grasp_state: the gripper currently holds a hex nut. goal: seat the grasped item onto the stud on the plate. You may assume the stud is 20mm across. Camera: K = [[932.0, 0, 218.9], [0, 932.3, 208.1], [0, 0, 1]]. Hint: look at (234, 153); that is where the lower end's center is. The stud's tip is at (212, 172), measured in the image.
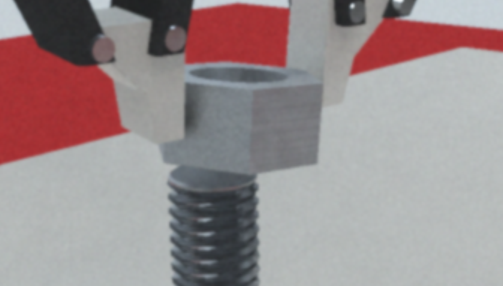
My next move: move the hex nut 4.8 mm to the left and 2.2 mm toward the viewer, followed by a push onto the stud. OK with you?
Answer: Not yet. Tilt the hex nut's rear end 4 degrees to the left and 3 degrees toward the viewer, pivoting on its lower end. Then make that move, and guide it straight on.
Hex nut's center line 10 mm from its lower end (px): (236, 107)
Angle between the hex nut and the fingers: 8 degrees
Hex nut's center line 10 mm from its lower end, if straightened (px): (233, 108)
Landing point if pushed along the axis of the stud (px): (235, 168)
